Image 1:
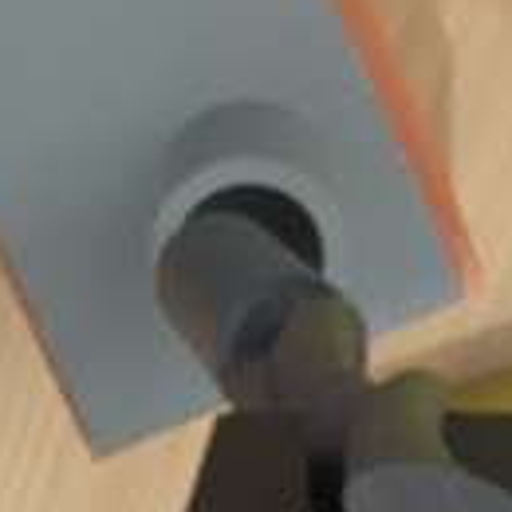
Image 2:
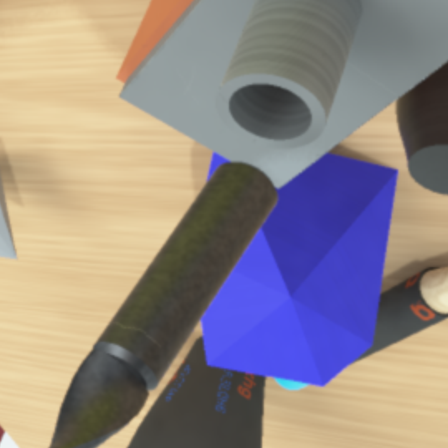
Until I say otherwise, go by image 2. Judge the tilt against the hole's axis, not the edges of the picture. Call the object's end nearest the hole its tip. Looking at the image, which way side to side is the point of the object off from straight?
Right
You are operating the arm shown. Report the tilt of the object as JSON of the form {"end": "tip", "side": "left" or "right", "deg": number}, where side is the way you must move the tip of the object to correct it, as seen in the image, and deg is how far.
{"end": "tip", "side": "left", "deg": 11}
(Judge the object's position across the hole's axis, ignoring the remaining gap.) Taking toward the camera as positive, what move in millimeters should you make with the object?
3.0 mm
